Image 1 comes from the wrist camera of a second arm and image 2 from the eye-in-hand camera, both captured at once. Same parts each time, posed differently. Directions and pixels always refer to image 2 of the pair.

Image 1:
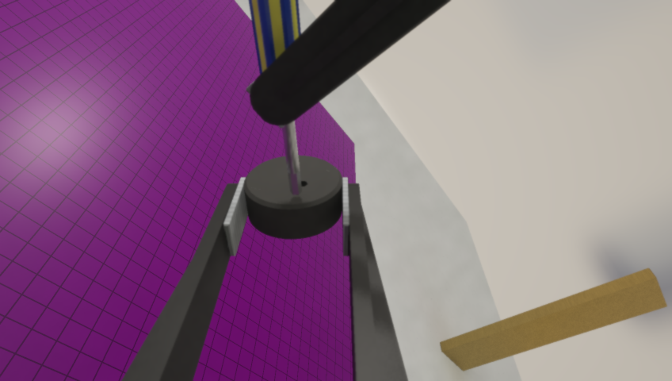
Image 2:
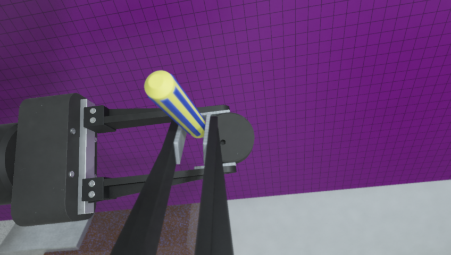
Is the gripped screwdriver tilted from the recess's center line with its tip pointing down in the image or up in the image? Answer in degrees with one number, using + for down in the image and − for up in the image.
+1
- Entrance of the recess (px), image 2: (222, 142)
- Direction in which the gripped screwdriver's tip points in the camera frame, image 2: [0.13, 0.25, 0.96]

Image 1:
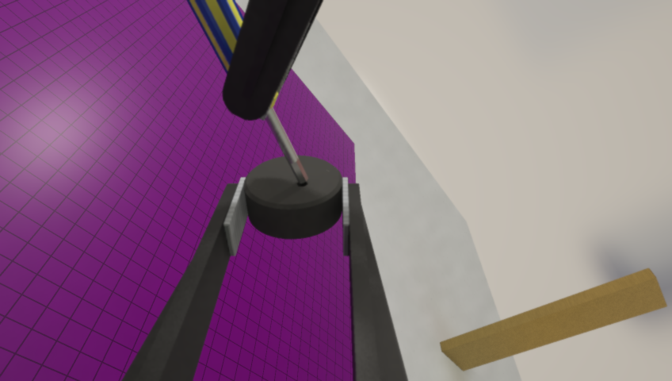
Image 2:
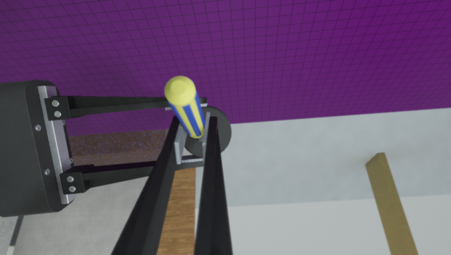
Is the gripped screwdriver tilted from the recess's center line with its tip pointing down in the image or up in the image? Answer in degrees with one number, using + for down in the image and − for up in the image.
+21
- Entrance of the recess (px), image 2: (199, 138)
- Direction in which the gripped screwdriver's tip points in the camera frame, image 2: [-0.01, 0.21, 0.98]
